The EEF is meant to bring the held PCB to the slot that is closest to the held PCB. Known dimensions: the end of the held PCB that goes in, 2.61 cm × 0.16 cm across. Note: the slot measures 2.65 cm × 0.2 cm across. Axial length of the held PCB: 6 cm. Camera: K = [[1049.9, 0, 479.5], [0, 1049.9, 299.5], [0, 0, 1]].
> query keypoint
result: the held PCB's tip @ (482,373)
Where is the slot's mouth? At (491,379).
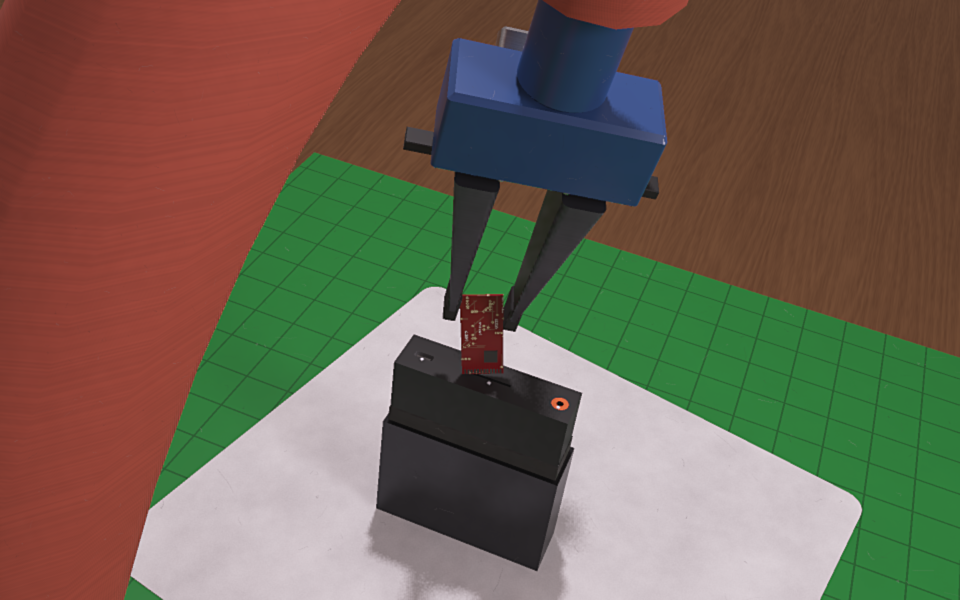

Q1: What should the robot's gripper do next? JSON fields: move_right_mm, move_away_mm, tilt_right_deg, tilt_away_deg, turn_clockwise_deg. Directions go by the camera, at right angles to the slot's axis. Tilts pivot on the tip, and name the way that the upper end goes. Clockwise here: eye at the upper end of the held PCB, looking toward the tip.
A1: {"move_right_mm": 5.7, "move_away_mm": -2.5, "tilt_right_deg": 8, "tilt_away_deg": -2, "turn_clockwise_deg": 21}
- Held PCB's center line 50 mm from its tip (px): (481,309)
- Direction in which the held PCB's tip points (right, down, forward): [0.02, 0.81, 0.59]
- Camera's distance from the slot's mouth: 65.8 cm
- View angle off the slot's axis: 47°
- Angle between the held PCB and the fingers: 19°
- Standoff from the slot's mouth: 1.8 mm
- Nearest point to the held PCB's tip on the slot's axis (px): (491,377)
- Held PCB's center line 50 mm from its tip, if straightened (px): (492,311)
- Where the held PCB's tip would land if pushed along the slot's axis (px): (482,375)
